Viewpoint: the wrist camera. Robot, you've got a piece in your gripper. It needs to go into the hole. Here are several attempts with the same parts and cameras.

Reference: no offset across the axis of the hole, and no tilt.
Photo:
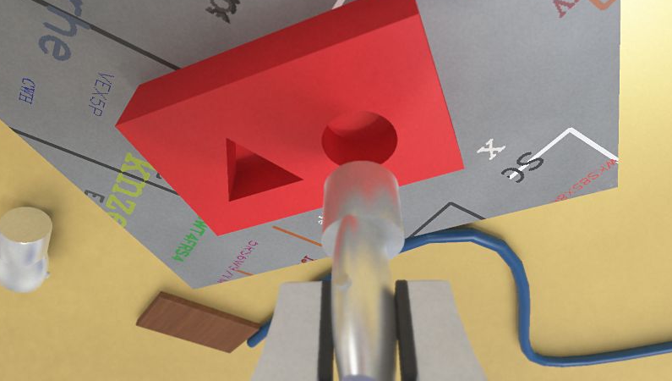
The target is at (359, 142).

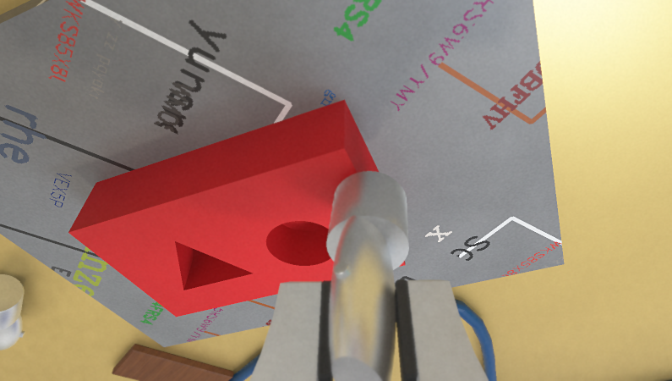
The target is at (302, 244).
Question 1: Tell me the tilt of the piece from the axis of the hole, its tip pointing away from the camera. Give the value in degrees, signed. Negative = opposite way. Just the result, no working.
8.0
